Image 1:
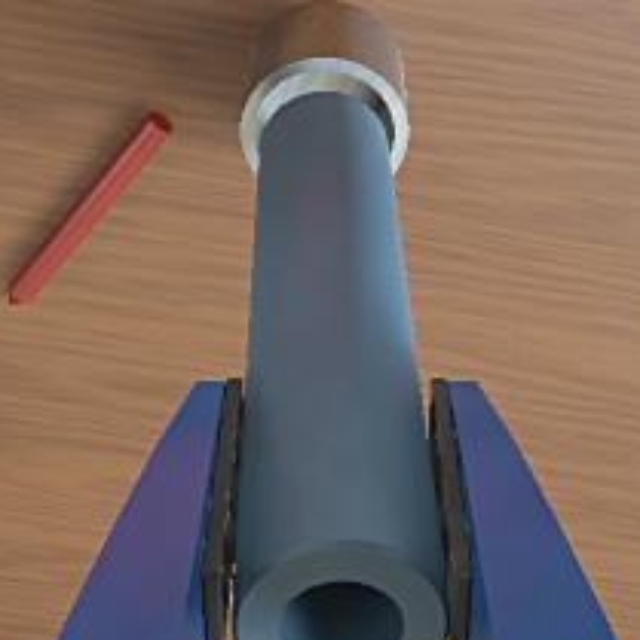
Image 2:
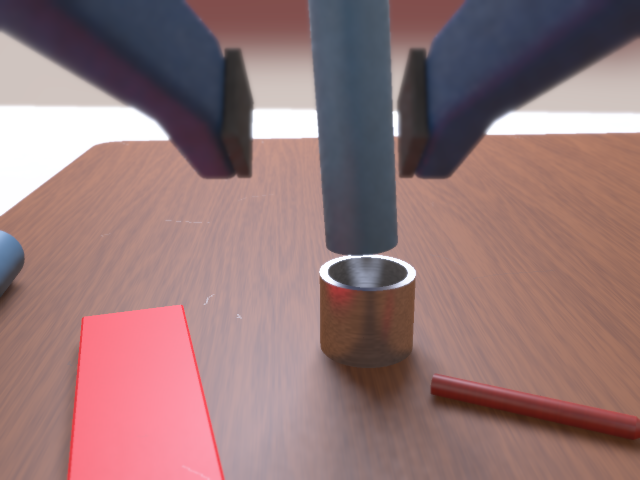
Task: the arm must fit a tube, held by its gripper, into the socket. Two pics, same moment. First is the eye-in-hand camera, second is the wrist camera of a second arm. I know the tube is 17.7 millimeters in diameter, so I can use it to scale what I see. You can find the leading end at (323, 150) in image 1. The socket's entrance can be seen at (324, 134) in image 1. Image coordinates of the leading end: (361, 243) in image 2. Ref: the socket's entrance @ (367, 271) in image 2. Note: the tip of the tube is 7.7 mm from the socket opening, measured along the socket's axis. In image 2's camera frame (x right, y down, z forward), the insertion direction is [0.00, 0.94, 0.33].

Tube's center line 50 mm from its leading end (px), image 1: (331, 353)
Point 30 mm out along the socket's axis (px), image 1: (322, 247)
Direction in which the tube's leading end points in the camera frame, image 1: [-0.02, -0.49, 0.87]
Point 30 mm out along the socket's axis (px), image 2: (369, 153)
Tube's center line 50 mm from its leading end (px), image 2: (350, 31)
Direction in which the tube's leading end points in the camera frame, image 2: [0.07, 0.94, 0.32]
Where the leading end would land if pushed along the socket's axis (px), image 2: (361, 272)
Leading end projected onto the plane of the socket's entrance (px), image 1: (324, 124)
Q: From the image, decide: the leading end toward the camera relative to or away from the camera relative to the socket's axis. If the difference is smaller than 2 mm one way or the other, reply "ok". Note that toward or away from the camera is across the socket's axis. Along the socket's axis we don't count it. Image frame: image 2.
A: ok
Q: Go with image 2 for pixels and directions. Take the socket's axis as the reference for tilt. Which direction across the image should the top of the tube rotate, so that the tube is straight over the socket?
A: Right
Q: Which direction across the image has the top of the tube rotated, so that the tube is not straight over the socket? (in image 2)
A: Left
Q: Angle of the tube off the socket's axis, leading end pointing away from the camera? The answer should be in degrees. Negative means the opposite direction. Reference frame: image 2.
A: 0
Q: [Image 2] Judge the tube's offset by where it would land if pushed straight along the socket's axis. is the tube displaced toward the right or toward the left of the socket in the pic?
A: toward the left
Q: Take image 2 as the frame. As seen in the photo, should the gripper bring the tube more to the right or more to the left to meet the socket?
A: It should bring it more to the right.
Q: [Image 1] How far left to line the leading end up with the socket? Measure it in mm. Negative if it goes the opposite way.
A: 0
